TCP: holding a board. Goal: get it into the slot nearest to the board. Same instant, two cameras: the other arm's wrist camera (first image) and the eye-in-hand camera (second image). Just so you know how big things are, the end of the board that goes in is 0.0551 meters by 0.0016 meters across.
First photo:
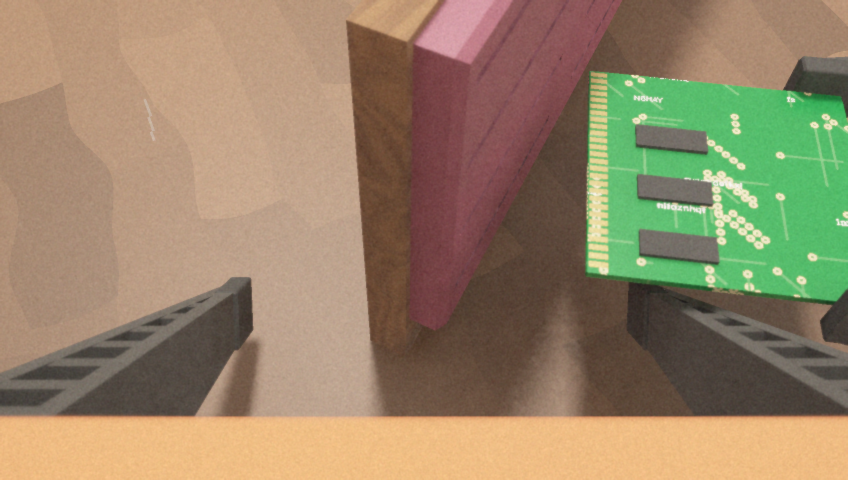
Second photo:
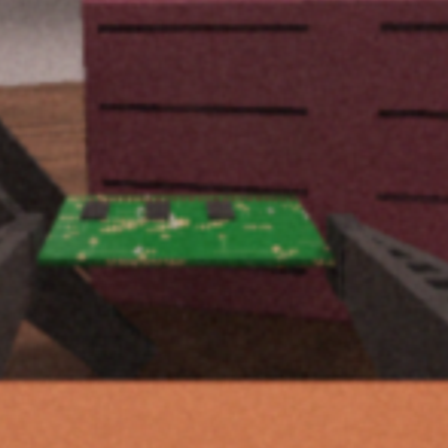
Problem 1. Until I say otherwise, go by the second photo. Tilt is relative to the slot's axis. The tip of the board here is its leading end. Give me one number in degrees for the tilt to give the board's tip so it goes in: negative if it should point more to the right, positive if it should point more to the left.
-19°
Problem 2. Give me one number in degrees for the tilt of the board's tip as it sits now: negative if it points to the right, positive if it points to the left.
+19°
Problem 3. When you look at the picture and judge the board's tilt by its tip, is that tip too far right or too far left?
The tip is too far left.
